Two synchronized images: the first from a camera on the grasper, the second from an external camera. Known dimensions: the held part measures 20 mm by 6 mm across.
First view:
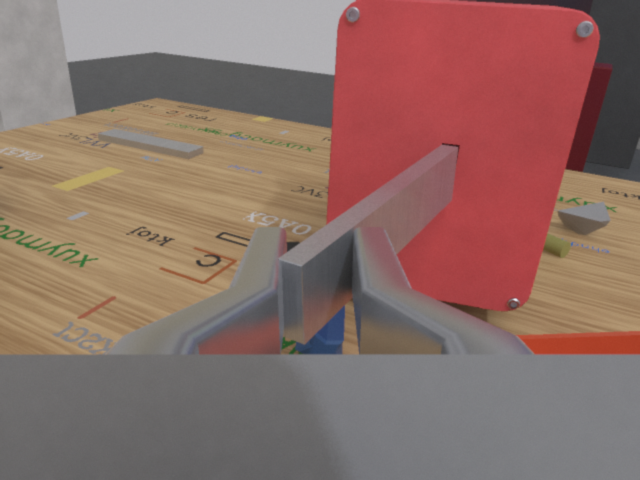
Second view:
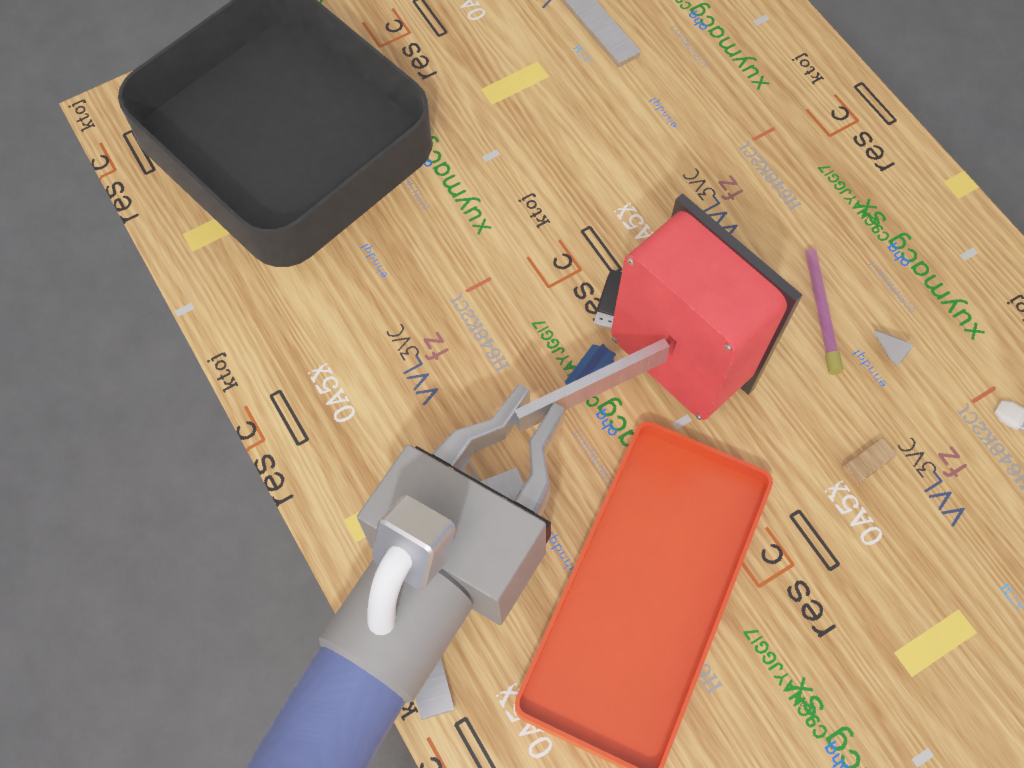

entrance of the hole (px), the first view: (446, 170)
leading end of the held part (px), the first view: (447, 172)
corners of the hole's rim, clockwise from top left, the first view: (441, 142), (459, 145), (450, 197), (433, 195)
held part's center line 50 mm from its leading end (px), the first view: (388, 221)
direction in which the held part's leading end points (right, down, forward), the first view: [0.53, -0.38, 0.76]
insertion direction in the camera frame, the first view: [0.27, -0.42, 0.87]
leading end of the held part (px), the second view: (665, 349)
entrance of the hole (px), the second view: (670, 345)
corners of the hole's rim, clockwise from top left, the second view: (668, 334), (676, 341), (671, 356), (664, 349)
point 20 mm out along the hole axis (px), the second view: (647, 366)
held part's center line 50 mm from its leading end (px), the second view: (591, 385)
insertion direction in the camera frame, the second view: [0.73, -0.63, 0.27]
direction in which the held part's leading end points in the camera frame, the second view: [0.89, -0.42, 0.16]
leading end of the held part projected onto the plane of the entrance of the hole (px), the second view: (670, 345)
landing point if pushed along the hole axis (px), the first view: (447, 169)
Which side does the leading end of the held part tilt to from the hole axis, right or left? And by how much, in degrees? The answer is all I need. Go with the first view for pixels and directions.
right, 16°
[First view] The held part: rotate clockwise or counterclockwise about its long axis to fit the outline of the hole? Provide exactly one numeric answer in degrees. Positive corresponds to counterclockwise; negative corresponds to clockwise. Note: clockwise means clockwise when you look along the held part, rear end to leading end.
-3
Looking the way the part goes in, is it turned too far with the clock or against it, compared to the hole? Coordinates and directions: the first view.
Against it
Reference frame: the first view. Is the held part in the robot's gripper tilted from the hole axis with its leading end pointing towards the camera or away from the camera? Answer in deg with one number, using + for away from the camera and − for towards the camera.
-1
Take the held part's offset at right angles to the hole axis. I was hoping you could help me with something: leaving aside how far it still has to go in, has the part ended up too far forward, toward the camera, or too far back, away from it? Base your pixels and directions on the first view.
forward
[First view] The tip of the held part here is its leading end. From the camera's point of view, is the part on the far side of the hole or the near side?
The near side
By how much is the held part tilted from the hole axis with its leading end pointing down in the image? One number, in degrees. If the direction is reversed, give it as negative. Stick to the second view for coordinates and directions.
16
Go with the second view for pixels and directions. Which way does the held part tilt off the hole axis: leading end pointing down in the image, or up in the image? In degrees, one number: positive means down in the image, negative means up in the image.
16
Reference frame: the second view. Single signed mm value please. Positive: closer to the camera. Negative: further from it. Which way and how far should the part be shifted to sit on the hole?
-1
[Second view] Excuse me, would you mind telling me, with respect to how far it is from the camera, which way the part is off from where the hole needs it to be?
Too near the camera
